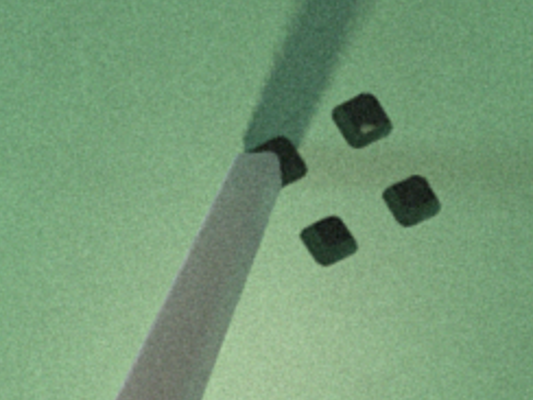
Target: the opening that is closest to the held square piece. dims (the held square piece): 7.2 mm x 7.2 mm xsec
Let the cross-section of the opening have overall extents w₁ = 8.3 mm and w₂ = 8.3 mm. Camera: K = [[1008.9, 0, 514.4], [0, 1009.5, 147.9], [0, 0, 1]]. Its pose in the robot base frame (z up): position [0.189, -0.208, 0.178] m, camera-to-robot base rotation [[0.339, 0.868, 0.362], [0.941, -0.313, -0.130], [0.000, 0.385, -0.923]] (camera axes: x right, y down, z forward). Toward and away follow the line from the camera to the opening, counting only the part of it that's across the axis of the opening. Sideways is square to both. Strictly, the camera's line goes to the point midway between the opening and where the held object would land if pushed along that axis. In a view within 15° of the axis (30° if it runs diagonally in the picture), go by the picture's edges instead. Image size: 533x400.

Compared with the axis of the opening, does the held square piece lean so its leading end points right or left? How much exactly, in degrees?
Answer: 3 deg left
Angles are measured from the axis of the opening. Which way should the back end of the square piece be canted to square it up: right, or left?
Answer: It should be canted left.
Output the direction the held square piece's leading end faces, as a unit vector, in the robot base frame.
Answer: [-0.05, -0.02, -1.00]
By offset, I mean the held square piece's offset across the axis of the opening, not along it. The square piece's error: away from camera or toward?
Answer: Away from the camera.
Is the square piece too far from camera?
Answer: Yes
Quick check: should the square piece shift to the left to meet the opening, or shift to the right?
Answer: It should shift to the right.
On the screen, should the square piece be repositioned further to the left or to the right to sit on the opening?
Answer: It should be repositioned further to the right.
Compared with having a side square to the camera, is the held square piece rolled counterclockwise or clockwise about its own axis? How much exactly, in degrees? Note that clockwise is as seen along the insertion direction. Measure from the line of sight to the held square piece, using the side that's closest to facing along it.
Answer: 27 deg counterclockwise
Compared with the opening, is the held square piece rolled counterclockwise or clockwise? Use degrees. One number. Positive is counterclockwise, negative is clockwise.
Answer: -27
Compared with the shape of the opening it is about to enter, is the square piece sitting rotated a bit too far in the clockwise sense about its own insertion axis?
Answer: Yes
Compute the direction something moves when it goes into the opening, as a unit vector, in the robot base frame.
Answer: [0.00, 0.00, -1.00]
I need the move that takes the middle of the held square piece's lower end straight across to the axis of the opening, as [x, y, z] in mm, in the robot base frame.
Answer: [0.4, 2.6, 0.0]
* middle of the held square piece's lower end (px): x=258, y=172
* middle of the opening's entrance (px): x=277, y=163
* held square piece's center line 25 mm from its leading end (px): x=223, y=252
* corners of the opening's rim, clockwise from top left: x=242, y=153, x=285, y=131, x=312, y=173, x=269, y=194
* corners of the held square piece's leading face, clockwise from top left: x=232, y=152, x=278, y=151, x=283, y=191, x=238, y=192
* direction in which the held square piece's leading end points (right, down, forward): [-0.04, -0.43, 0.90]
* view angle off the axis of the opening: 27 deg
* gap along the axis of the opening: 2.4 mm
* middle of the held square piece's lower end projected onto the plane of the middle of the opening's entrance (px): x=261, y=166
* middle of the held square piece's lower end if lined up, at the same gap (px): x=274, y=169
